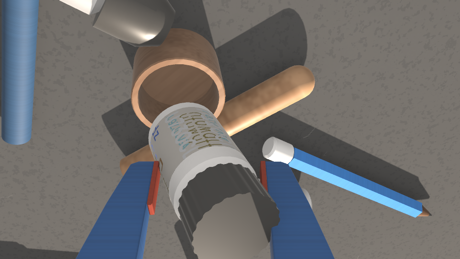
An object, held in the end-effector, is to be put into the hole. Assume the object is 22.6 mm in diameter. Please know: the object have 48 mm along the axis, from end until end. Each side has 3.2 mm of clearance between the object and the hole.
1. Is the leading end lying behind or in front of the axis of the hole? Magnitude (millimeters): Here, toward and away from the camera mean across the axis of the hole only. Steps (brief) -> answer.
Leading end at [182, 132], hole at [178, 99]
Gap along the axis ≈ 19.7 mm
Pushed straight in, it lands at [179, 97]
Its miss has a component of 2.6 px toward the viewer
Scale that way ≈ 2.32 px/mm
Offset = 2.6 / 2.32 = 1.1 mm
Answer: 1.1 mm in front
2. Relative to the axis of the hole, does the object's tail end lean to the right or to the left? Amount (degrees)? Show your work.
Leading end at [182, 132]
30 mm back along its center line: [212, 186]
If it were straight, that would be at [187, 203]
The difference has a component of 25.7 px to the right
At about 3.83 px/mm, that's 25.7 / 3.83 = 6.7 mm
Its tail end leans asin(6.7 / 30) = 13° that way, so its leading end points to the left
Answer: 13° right
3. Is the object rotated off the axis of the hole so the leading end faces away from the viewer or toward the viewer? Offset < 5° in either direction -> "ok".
away
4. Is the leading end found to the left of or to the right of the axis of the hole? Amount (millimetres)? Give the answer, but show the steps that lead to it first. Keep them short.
Leading end at [182, 132], hole at [178, 99]
Gap along the axis ≈ 19.7 mm
Pushed straight in, it lands at [179, 97]
Its miss has a component of 1.1 px to the right
Scale that way ≈ 2.82 px/mm
Offset = 1.1 / 2.82 = 0.4 mm
Answer: 0.4 mm right
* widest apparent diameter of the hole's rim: 81 px
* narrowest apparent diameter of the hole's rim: 67 px
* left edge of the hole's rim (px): [137, 102]
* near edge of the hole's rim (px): [176, 64]
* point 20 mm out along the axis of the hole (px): [181, 135]
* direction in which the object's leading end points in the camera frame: [-0.35, -0.47, 0.81]
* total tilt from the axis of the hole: 16°
